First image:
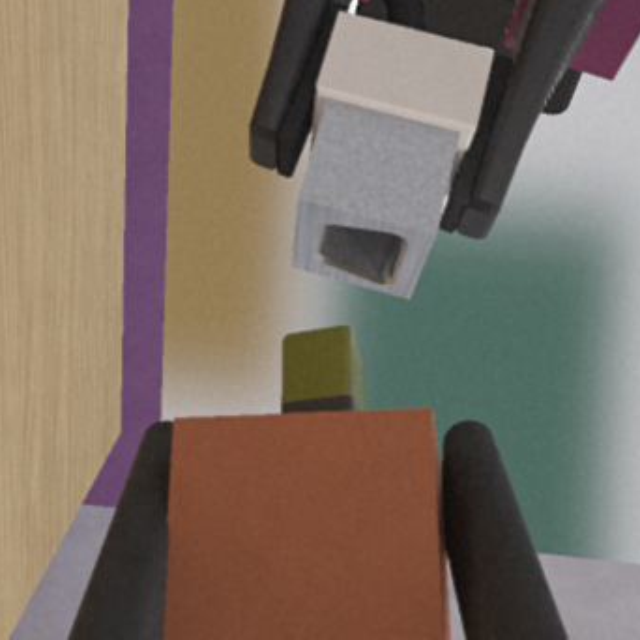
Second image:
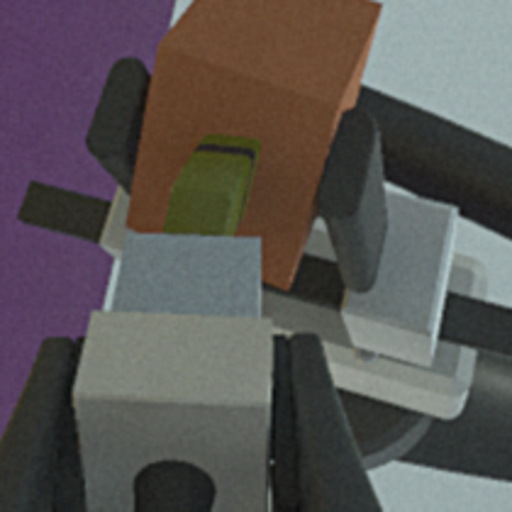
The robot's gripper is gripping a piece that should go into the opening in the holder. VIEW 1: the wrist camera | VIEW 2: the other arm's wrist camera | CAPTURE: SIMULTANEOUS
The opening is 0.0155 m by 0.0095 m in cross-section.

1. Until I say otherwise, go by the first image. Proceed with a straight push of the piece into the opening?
No. Tilt the piece's back end 15 degrees left and 3 degrees to the far side, pivoting on its tip. Twist it 11 degrees clockwise, as seen from its back end. Shift the piece 1.1 mm right and 2.3 mm to the near side. Then push it straight in.
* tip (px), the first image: (322, 346)
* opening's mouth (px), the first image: (357, 252)
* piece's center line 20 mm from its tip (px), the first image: (323, 526)
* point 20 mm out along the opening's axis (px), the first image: (313, 417)
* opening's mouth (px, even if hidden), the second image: (196, 306)
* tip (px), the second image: (194, 225)
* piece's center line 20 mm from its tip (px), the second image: (242, 139)
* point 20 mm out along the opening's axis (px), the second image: (209, 195)
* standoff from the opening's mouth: 11.3 mm
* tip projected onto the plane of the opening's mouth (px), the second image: (186, 290)
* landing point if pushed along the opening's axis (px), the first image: (346, 257)
